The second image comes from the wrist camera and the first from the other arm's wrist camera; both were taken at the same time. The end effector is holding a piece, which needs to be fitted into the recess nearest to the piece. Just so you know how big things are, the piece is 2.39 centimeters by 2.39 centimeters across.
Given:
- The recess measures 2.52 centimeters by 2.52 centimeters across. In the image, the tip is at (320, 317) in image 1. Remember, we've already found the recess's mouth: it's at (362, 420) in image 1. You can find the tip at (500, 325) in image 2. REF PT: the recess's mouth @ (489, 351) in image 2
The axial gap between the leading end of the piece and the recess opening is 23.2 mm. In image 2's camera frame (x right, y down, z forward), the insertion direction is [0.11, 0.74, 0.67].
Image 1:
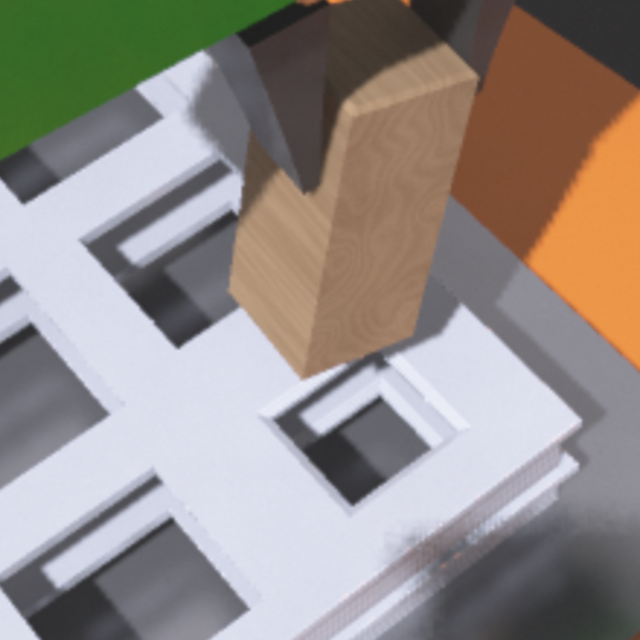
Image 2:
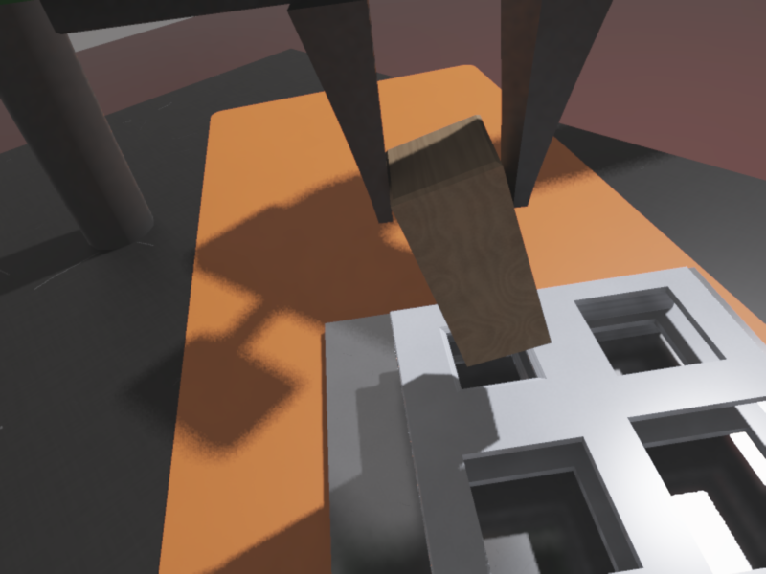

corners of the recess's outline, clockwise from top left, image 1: (269, 414), (373, 341), (456, 426), (351, 503)
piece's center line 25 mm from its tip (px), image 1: (339, 215)
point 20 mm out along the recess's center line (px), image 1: (354, 363)
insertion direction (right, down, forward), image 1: [0.04, 0.50, 0.87]
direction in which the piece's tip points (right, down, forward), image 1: [-0.18, 0.63, 0.75]
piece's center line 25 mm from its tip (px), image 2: (478, 267)
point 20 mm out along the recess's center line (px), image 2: (491, 309)
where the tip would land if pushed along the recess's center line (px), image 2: (496, 374)
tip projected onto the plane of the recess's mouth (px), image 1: (331, 385)

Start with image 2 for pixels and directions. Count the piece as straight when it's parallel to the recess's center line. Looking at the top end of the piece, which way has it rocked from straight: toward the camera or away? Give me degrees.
Toward the camera, 5°

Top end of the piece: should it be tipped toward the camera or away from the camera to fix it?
away

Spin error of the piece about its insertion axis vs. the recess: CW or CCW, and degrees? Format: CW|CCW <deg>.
CW 4

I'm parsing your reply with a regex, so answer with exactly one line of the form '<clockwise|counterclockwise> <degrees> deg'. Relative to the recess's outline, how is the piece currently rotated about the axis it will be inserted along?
clockwise 4 deg

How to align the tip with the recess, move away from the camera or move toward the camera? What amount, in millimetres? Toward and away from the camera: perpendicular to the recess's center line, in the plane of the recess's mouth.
9.6 mm away

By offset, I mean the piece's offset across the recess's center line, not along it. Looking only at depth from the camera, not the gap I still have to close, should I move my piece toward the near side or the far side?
Toward the far side.

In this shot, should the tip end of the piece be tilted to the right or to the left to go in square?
It should be tilted to the left.
